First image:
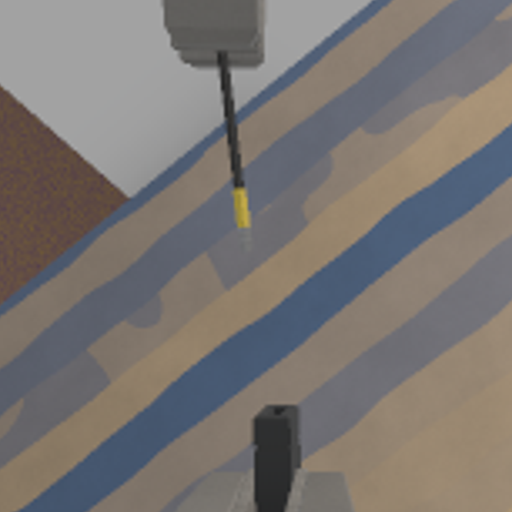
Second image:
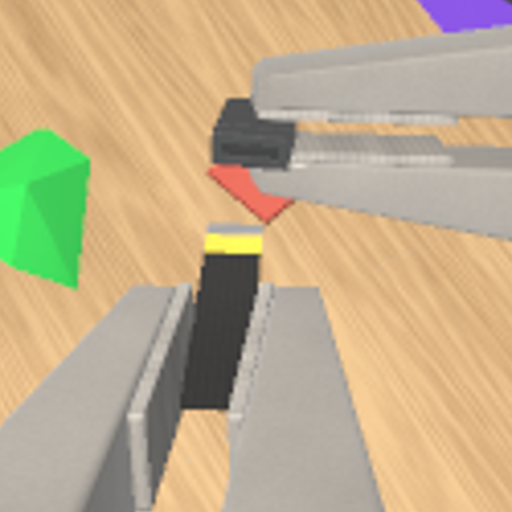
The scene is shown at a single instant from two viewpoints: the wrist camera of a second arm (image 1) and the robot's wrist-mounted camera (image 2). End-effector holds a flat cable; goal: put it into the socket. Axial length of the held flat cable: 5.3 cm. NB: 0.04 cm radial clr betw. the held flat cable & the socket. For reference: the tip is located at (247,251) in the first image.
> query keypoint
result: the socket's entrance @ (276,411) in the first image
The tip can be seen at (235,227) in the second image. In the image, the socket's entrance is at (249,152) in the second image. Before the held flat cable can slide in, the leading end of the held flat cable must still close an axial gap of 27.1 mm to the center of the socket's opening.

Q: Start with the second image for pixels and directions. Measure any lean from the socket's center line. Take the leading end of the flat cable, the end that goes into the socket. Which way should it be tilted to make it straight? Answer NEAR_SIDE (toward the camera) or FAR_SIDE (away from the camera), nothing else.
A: FAR_SIDE
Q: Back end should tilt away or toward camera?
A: toward
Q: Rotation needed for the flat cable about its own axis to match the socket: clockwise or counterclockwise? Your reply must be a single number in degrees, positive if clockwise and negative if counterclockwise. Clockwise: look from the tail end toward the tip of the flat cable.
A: 2
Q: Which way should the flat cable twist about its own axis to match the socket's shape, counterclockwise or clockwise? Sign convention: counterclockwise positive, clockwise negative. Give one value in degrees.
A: -2
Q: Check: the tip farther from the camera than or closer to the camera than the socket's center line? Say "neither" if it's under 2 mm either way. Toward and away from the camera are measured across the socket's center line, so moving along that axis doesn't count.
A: farther
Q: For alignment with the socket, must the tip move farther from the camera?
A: no
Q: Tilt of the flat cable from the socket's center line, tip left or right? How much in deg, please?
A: 5° left
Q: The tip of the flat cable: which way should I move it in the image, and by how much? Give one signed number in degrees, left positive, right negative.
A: -5°
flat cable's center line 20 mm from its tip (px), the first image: (231,125)
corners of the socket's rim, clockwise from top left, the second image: (223,144), (277,149), (276,159), (222,154)
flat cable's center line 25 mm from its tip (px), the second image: (226,301)
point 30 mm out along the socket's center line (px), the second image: (229,209)
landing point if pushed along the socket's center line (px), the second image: (253,173)
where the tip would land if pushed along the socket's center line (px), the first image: (252,411)
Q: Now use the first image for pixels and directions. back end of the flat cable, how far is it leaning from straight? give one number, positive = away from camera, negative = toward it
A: -3°
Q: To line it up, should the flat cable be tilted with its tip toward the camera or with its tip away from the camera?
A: Tilt it 3° with its tip toward the camera.
